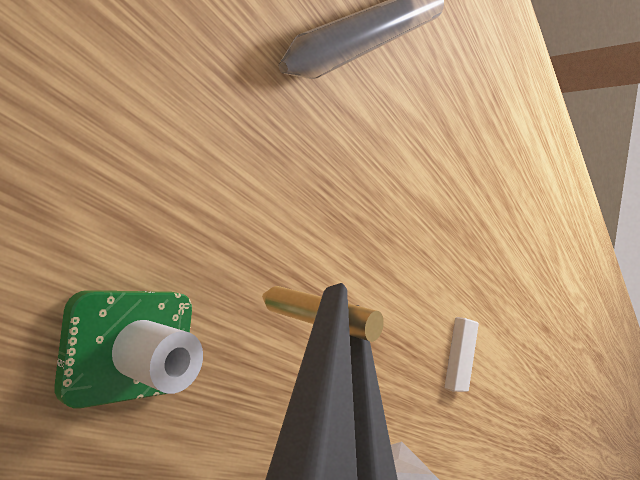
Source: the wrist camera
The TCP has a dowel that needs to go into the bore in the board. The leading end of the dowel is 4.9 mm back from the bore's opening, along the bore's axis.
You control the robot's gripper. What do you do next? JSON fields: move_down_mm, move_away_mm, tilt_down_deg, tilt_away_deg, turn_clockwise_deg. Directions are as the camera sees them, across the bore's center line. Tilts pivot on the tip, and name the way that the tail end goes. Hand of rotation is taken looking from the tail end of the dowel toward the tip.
{"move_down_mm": 19.0, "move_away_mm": -14.9, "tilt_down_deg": -4, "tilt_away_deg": 1, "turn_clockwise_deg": 0}
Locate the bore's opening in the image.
(177, 362)
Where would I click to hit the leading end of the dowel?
(264, 295)
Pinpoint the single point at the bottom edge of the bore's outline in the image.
(173, 377)
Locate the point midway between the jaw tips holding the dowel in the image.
(344, 298)
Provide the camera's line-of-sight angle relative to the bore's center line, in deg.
38°
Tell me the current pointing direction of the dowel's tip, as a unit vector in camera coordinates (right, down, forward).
[-0.74, -0.11, 0.67]
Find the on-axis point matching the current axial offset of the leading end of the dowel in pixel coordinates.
(191, 367)
